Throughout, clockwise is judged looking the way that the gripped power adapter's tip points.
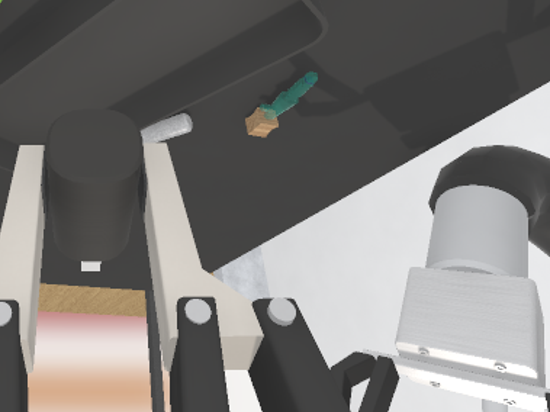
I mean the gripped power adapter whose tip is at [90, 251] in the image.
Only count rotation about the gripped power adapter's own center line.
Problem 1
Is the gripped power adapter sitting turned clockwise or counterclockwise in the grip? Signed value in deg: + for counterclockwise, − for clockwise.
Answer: -0.1

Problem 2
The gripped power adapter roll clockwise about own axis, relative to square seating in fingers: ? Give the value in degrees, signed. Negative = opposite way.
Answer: 0.1
